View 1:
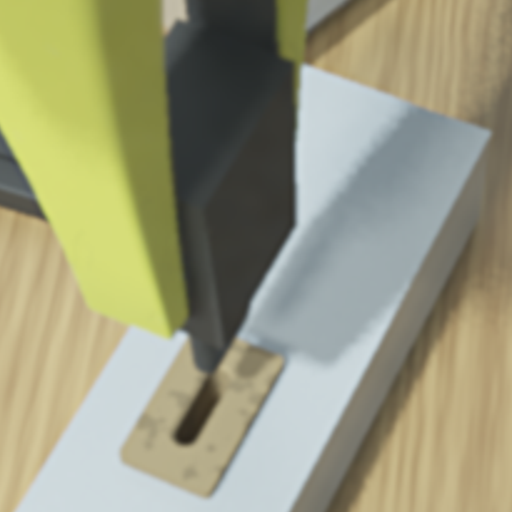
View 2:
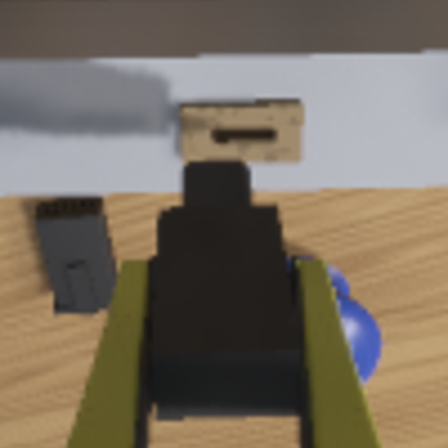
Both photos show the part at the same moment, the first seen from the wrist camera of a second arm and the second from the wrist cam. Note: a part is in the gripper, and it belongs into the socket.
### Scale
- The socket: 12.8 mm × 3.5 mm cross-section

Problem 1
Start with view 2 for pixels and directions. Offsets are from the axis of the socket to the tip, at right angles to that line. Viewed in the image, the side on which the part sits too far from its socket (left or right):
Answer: Left
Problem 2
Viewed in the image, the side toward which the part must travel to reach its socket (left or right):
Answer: Right
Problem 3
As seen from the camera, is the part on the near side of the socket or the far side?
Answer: near
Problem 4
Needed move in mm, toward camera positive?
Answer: -1.4 mm
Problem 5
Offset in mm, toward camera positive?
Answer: 1.4 mm
